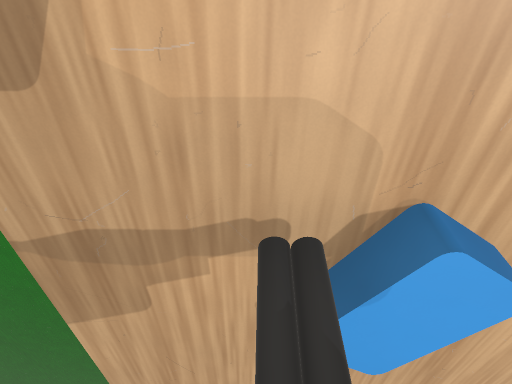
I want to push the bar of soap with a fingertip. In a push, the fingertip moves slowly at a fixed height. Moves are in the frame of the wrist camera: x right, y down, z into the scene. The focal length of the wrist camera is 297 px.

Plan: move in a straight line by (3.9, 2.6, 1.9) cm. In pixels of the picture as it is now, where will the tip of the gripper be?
(373, 299)

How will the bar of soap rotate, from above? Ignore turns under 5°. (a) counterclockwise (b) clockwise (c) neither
a

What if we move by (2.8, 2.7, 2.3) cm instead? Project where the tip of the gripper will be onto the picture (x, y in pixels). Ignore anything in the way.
(347, 299)

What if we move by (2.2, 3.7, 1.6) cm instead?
(338, 327)
